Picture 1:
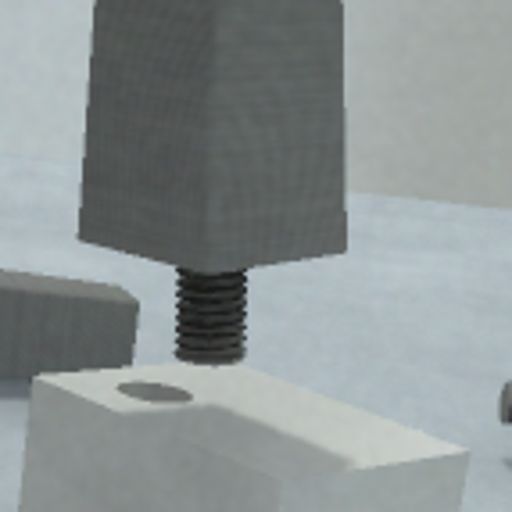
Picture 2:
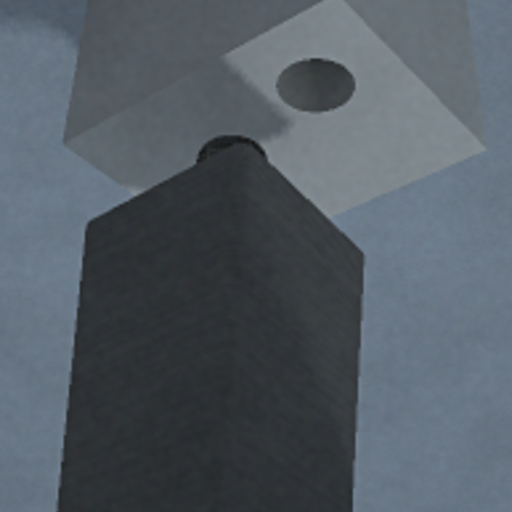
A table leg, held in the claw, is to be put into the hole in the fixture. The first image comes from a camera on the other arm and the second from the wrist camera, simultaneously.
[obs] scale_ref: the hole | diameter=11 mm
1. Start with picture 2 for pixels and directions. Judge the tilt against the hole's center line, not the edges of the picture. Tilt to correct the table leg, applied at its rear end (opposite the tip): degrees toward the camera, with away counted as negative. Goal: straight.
-6°
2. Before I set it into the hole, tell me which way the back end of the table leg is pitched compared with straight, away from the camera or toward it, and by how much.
Toward the camera by 6°
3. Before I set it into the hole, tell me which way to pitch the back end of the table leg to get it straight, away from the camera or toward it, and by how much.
Away from the camera by 6°
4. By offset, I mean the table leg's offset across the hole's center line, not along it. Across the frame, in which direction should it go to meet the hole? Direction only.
right
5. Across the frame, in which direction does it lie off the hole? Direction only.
left
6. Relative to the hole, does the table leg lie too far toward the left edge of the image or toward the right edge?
It lies too far toward the left edge.
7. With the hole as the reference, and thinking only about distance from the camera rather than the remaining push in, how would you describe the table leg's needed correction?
Closer to the camera
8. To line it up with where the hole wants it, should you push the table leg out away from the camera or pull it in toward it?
Pull in
